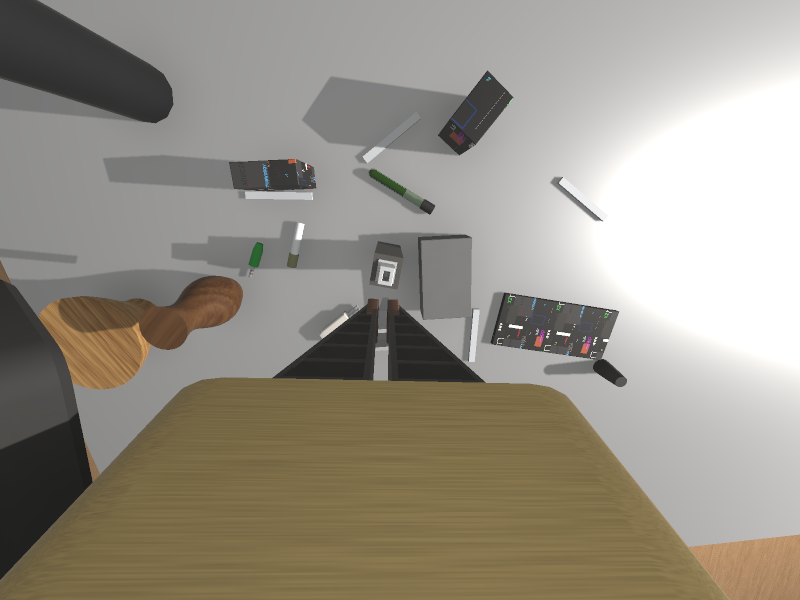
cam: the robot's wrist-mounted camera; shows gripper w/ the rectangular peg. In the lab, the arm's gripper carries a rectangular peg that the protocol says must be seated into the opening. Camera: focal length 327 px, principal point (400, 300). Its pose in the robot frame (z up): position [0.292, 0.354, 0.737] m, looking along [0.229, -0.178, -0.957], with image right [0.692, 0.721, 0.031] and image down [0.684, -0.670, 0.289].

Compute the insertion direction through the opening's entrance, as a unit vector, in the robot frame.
[0.00, 0.00, -1.00]

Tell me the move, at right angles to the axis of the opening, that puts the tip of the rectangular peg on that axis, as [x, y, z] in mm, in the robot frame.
[-6.3, 6.3, 0.0]

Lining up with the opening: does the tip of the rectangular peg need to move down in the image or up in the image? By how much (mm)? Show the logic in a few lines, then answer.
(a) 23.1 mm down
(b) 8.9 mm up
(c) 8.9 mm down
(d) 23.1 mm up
Tip at (385, 302), opening at (386, 276)
Gap along the axis ≈ 41.8 mm
Pushed straight in, it lands at (385, 287)
Its miss has a component of 10.9 px down in the image
Scale that way ≈ 1.22 px/mm
Offset = 10.9 / 1.22 = 8.9 mm
=> b

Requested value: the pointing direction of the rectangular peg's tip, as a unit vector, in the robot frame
[0.14, -0.12, -0.98]

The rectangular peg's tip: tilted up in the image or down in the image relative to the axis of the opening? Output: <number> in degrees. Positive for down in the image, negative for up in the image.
11

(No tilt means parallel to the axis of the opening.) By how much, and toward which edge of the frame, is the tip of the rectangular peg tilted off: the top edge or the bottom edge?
11° toward the bottom edge

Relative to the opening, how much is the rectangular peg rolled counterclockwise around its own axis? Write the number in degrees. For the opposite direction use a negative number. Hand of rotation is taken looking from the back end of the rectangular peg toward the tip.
8

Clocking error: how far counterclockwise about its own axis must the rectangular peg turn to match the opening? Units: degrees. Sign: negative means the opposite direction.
-8

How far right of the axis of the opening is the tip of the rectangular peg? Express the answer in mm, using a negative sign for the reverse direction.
-0.1

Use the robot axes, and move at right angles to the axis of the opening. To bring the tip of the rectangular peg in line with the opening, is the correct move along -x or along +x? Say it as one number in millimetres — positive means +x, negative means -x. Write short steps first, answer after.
Move right ≈ 0.1 mm, along [0.69, 0.72, 0.00]
Move down in the image ≈ -8.9 mm, along [0.72, -0.69, 0.00]
x: 0.1 × 0.69 + -8.9 × 0.72 = -6.3 mm
=> -6.3

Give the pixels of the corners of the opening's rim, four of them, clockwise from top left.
(383, 270), (390, 272), (388, 281), (381, 280)

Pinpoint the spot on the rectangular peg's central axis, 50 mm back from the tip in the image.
(383, 313)

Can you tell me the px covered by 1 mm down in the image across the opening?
1.2

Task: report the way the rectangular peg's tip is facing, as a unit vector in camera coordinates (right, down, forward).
[-0.02, -0.10, 0.99]

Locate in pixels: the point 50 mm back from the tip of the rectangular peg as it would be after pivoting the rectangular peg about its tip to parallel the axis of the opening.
(384, 330)

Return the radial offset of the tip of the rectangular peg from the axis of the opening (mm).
8.9 mm
